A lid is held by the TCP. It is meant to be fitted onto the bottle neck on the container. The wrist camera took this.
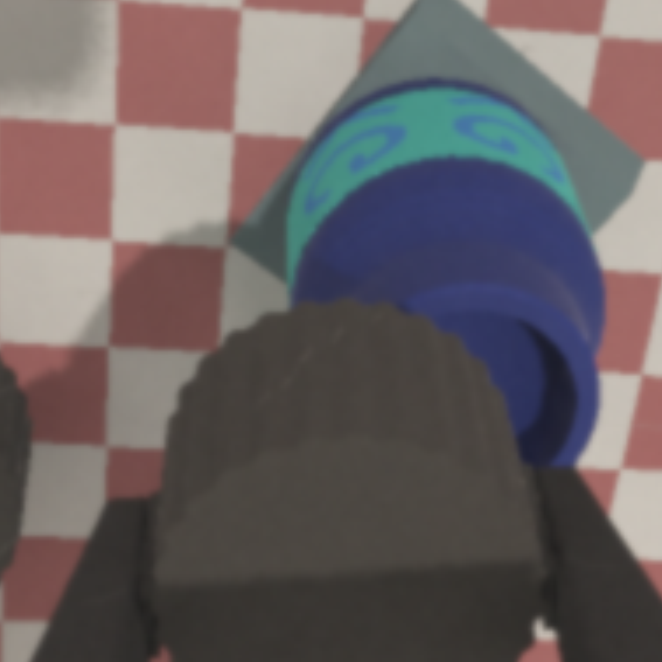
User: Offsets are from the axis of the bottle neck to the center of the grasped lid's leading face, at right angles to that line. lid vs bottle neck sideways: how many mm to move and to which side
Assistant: 12.3 mm, right

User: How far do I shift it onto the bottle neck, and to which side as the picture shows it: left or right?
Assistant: 12.3 mm to the right

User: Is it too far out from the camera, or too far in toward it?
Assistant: Too far in toward the camera, 1.9 mm.
